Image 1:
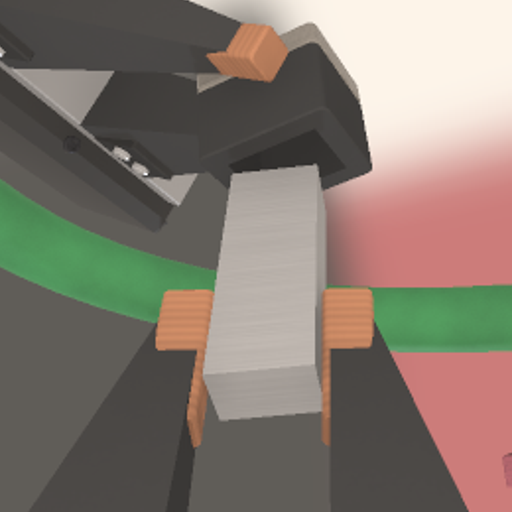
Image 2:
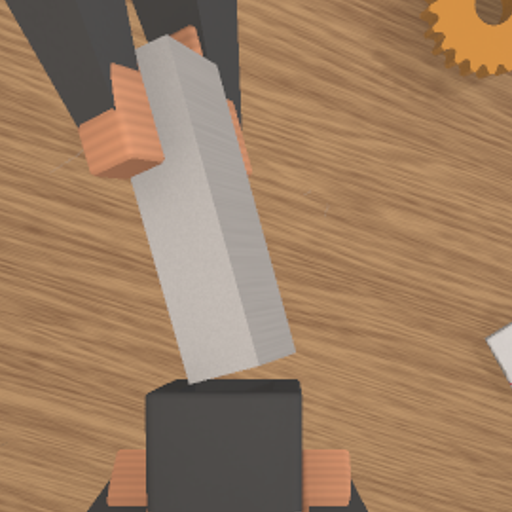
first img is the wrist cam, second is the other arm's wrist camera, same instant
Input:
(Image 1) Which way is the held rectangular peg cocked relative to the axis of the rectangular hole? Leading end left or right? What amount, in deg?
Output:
Right, 6 degrees
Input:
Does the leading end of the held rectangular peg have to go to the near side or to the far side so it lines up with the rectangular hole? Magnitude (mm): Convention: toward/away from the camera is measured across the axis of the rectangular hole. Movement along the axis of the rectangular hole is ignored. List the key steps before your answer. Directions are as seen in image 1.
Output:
Image 1: leading end at (279, 192), rectangular hole at (288, 166)
Image 2: leading end at (245, 367), rectangular hole at (230, 385)
Let g be the gap along the axis, d the offset away from image 1's camera, and s the offset to the right in image 1
s ≈ -2.1 mm
In image 1 it looks 4.8 mm out along the axis: 0.78 g + 0.63 d + 0.01 s = 4.8
In image 2 it looks 2.3 mm across the axis (right is positive): 0.86 d + 0.51 s = 2.3
Solving: g = 3.0 mm, d = 3.9 mm
So: Near side, 3.9 mm
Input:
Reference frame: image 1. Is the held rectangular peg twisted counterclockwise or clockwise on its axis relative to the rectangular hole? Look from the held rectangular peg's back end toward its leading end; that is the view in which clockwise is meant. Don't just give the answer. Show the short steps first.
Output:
Across its leading end, its midline runs from (238, 196) to (321, 187)
Matched to the rectangular hole, that would run from (243, 207) to (317, 177)
So it's rolled about 19° clockwise
So: Clockwise
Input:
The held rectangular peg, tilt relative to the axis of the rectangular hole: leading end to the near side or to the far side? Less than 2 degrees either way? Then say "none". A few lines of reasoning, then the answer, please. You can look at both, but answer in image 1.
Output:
If it were straight, the held rectangular peg would be seen about 53° from end-on
It's seen about 39° from end-on
Its back end leans 53 - 39 = 14° to the near side, so its leading end points to the far side
So: Far side
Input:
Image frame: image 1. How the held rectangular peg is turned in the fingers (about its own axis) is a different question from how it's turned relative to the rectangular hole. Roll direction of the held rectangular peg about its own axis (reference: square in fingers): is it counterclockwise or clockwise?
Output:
Counterclockwise
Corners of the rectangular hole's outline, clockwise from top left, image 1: (227, 165), (314, 128), (346, 167), (264, 200)
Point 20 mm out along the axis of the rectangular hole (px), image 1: (297, 254)
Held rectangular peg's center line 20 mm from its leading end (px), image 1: (274, 265)
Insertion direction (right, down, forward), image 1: [-0.12, -0.82, 0.57]
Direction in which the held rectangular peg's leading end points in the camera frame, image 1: [-0.02, -0.65, 0.76]
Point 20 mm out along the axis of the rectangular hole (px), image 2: (229, 258)
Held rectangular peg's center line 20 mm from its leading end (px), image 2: (209, 240)
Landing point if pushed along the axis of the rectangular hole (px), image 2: (245, 387)
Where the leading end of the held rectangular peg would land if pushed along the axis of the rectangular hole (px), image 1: (278, 179)
